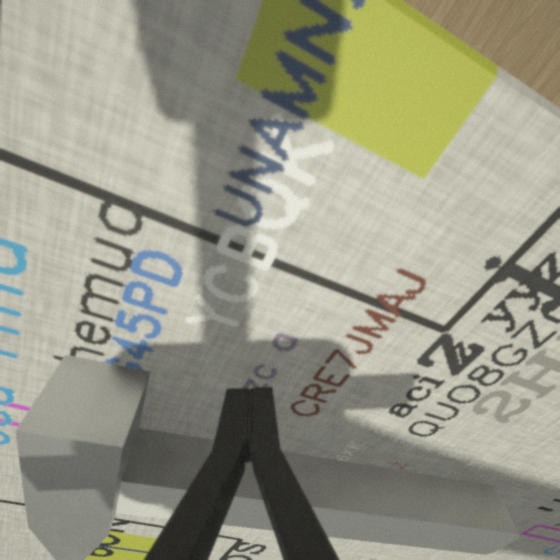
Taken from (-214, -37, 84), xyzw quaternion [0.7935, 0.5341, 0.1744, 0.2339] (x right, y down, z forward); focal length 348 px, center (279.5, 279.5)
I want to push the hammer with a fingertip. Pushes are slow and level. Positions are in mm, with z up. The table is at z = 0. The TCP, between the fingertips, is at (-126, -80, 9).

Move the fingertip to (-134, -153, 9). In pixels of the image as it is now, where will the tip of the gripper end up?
(56, 438)

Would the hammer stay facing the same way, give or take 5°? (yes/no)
no
